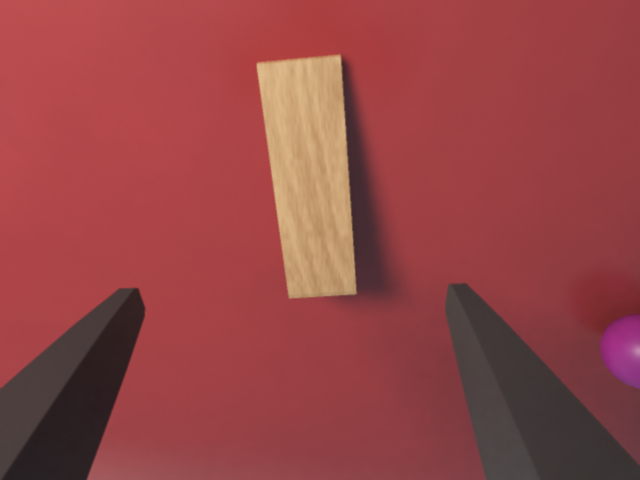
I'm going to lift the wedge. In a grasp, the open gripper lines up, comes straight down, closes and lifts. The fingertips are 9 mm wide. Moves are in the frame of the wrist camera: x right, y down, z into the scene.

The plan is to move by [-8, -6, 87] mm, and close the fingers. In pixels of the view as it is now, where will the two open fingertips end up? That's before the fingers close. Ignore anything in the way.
[200, 259] and [373, 256]

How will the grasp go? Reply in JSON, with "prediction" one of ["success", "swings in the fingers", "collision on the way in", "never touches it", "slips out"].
{"prediction": "success"}
